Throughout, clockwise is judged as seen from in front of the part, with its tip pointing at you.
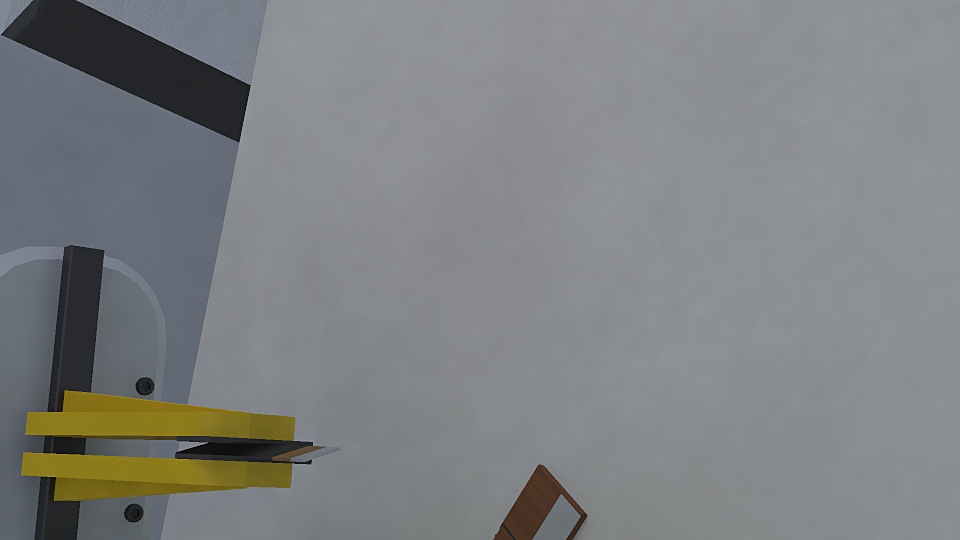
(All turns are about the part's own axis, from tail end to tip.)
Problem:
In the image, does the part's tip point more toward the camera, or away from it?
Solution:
toward
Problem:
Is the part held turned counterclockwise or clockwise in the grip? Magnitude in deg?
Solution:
counterclockwise, 17°
